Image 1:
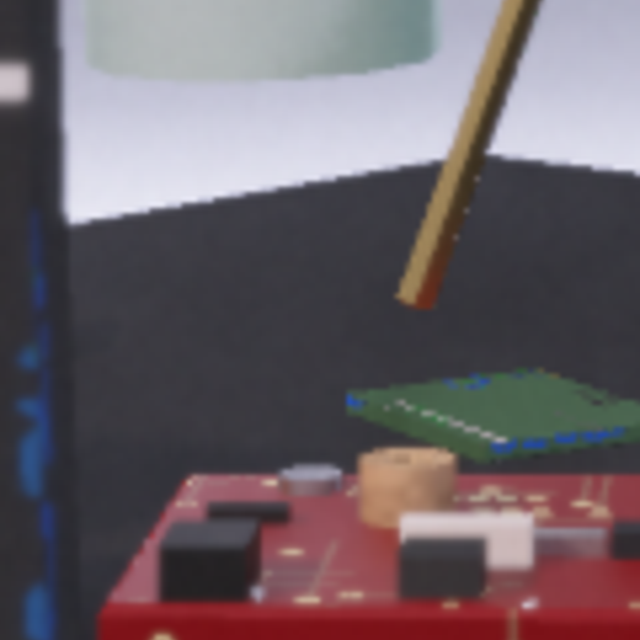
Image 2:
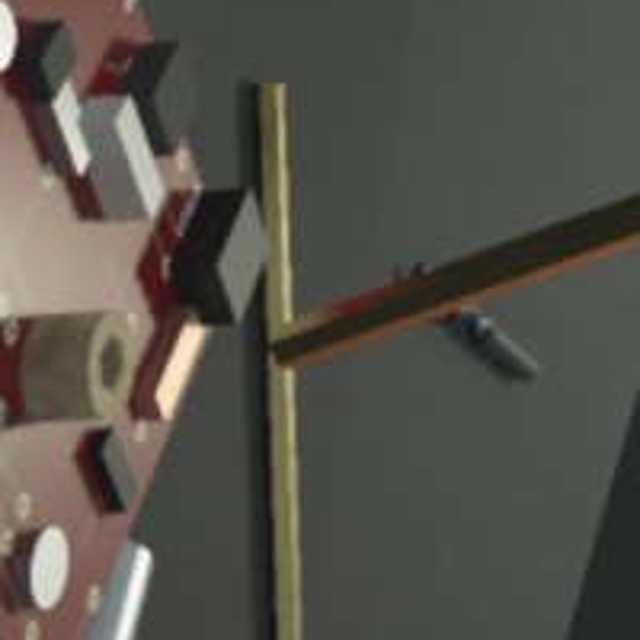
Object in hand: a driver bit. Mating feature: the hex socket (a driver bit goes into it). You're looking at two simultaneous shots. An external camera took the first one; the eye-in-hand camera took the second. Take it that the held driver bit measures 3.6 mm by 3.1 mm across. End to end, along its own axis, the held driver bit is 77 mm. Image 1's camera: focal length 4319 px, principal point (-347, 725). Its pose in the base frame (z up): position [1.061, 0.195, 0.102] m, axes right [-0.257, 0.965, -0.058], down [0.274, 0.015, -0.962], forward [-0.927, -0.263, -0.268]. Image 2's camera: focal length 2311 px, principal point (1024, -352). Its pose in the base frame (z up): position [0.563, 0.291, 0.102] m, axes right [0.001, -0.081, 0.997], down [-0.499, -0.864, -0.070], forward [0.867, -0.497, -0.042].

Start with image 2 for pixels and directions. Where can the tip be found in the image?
(279, 349)
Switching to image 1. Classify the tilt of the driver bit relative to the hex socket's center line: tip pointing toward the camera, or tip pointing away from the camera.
Away
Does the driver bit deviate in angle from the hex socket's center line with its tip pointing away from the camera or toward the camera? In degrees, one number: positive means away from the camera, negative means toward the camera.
3
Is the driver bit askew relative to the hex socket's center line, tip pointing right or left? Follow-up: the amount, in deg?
Left, 20°
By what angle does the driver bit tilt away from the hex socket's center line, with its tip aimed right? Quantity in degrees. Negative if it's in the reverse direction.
-20
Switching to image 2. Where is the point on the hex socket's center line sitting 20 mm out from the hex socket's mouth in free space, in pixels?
(365, 349)
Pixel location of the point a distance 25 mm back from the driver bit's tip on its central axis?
(561, 246)
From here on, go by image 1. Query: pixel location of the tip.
(414, 303)
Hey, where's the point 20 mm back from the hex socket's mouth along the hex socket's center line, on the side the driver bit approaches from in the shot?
(405, 228)
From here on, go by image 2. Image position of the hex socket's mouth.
(112, 364)
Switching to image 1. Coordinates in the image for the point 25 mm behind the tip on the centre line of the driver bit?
(513, 26)
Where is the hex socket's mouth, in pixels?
(407, 457)
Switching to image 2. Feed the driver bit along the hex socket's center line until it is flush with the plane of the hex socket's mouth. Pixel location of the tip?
(109, 358)
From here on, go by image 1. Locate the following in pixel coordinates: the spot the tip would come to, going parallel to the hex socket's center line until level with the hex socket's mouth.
(416, 457)
